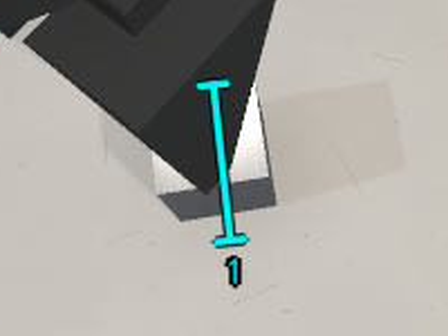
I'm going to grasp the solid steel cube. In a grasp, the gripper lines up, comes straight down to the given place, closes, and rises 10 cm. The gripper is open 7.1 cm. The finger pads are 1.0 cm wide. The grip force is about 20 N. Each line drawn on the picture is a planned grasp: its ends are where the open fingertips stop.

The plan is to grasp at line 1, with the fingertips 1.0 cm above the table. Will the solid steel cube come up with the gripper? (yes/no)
yes
